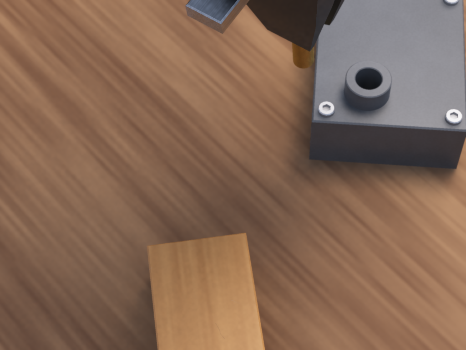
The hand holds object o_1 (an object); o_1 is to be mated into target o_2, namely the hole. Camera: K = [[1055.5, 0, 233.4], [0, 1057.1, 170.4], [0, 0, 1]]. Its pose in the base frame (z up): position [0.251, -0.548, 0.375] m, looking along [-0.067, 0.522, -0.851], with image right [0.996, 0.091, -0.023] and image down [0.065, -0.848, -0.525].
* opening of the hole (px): (368, 78)
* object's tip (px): (303, 59)
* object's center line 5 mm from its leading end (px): (303, 52)
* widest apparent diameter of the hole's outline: 27 px
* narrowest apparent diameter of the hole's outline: 21 px
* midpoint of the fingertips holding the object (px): (300, 26)
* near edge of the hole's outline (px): (367, 89)
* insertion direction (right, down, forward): [0.02, 0.53, 0.85]
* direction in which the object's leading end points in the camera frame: [0.09, 0.45, 0.89]
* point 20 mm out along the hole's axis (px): (373, 46)
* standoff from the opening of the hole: 0.0163 m
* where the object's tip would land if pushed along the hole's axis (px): (302, 85)
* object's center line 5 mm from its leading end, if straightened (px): (304, 51)
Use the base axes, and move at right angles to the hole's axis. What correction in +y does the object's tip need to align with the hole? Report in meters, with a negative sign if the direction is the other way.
0.0052
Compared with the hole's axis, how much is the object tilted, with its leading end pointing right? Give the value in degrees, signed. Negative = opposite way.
3
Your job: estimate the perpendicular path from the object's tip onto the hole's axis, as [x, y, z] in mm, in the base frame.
[26.1, 5.2, 0.0]
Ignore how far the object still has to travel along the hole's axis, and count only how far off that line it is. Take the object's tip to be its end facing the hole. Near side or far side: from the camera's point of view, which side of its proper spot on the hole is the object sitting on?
Near side
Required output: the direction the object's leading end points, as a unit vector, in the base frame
[0.05, 0.09, -0.99]
